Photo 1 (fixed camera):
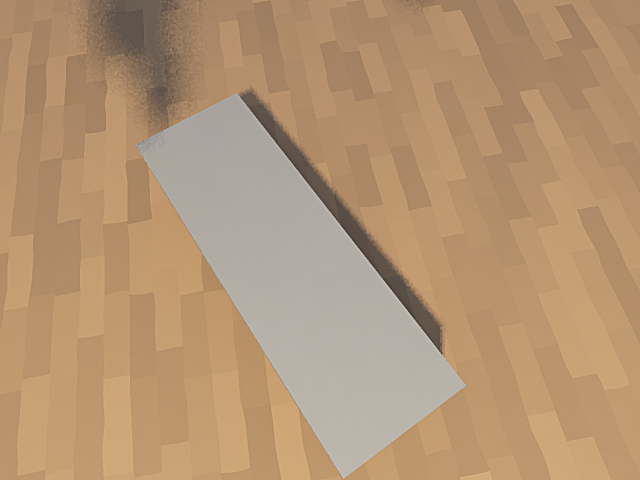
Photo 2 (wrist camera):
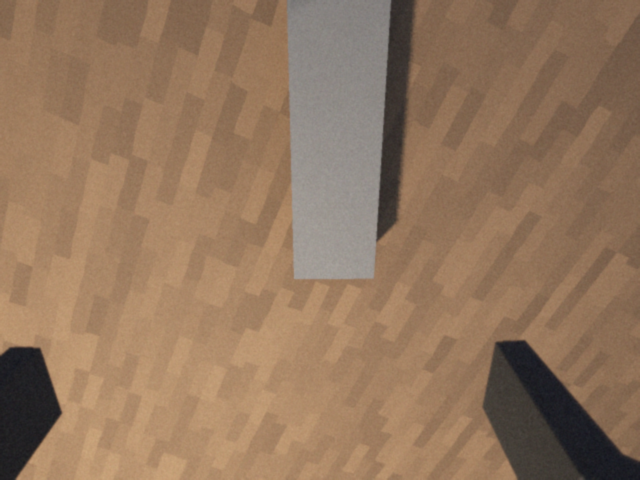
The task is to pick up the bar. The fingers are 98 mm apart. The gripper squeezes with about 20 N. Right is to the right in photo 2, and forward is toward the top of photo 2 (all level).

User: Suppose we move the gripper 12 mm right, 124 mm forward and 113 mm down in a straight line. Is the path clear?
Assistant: Yes
